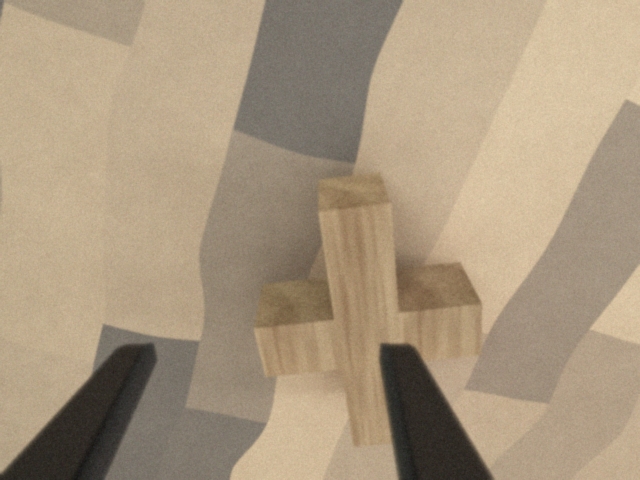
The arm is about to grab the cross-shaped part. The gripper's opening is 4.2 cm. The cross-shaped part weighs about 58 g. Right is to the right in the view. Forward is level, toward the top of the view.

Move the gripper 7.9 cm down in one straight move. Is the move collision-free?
No

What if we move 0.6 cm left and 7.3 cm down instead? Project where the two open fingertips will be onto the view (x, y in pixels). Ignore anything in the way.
[207, 202] and [337, 202]

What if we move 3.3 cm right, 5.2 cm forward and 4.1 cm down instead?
[332, 33] and [527, 33]

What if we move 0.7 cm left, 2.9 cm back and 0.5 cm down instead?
[152, 439] and [339, 439]
